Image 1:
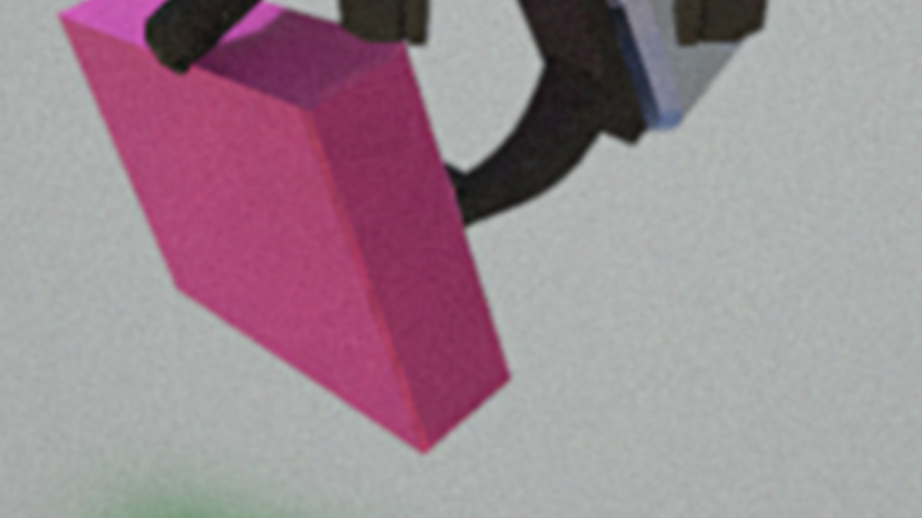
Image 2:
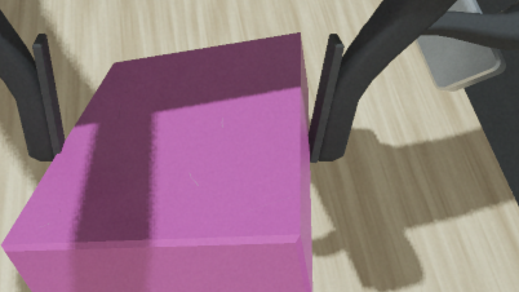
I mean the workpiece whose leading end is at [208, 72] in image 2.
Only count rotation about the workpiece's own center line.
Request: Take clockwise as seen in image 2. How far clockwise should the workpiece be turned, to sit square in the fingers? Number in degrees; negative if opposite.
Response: 15.8

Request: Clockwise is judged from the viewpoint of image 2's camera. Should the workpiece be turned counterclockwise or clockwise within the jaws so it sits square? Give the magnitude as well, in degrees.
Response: clockwise, 15.8 degrees

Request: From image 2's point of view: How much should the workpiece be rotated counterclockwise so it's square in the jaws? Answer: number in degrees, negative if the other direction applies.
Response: -15.8

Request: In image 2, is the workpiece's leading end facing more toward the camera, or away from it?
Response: away
